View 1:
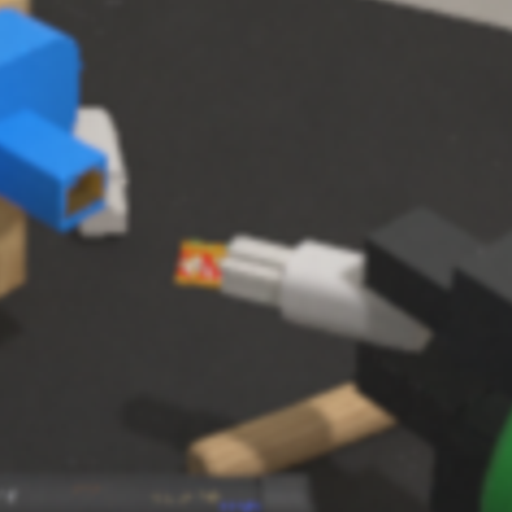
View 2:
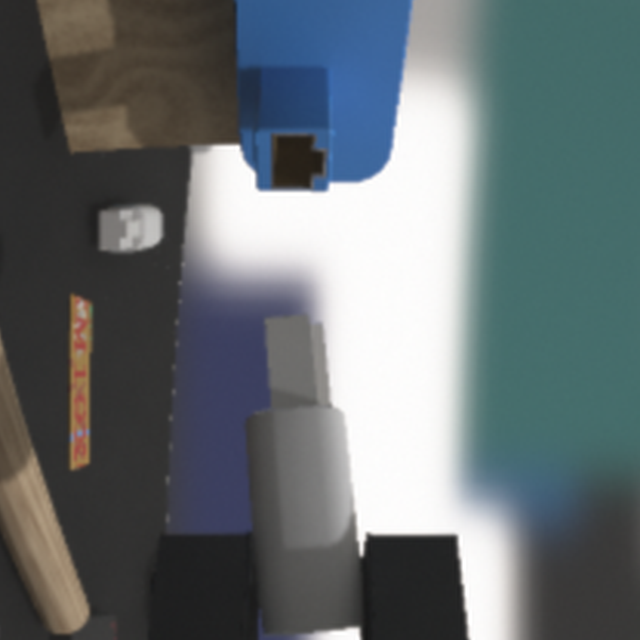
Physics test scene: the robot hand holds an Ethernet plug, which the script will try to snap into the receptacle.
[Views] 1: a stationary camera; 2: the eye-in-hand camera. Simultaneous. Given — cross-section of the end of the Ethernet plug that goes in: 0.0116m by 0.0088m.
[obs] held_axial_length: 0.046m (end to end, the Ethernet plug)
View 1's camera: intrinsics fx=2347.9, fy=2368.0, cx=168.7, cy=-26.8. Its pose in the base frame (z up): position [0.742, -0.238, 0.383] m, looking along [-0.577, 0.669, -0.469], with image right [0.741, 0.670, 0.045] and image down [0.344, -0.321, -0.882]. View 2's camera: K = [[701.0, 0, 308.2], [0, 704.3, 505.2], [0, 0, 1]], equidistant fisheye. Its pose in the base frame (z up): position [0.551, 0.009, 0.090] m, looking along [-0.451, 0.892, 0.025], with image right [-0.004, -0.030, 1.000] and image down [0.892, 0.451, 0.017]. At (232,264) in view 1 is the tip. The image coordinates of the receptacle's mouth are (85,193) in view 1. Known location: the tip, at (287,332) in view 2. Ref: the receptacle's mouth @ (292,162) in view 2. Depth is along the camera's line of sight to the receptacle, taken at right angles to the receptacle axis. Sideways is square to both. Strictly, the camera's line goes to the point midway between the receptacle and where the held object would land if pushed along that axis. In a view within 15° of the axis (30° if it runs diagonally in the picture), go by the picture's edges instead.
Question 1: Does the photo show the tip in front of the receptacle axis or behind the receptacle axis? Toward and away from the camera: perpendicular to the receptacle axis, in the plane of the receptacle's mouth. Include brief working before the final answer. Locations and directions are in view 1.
View 1: tip at (232,264), receptacle at (85,193)
View 2: tip at (287,332), receptacle at (292,162)
Let g be the gap along the axis, d the offset away from view 1's camera, and s the offset downward in view 1
s ≈ -2.5 mm
In view 1 it looks 35.4 mm out along the axis: 0.82 g + 0.58 d = 35.4
In view 2 it looks 0.0 mm across the axis (right is positive): -0.66 d - 0.75 s = 0.0
Solving: g = 41.2 mm, d = 2.8 mm
Final answer: Behind
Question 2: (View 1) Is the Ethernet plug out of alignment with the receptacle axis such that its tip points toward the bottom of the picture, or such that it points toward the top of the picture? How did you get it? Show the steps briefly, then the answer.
Tip at (232,264)
30 mm back along its center line: (358,296)
If it were straight, that would be at (338,325)
The difference has a component of 35.0 px toward the top of the picture
At about 4.78 px/mm, that's 35.0 / 4.78 = 7.3 mm
Its rear end leans asin(7.3 / 30) = 14° that way, so its tip points toward the bottom of the picture
Final answer: Down
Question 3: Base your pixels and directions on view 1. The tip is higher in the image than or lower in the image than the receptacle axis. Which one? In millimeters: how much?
2.5 mm higher
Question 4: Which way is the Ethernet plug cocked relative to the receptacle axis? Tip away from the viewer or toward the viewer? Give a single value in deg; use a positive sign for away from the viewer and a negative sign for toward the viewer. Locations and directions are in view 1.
-7
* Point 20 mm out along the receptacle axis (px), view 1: (149,230)
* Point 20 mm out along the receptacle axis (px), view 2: (290,226)
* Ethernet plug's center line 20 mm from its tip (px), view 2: (298,454)
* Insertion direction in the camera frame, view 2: [0.00, -0.89, 0.46]
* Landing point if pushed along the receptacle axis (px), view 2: (292,177)
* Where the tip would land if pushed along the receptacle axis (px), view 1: (96,187)
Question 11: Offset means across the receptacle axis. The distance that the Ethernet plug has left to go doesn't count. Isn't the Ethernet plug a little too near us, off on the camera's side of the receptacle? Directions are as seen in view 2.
No
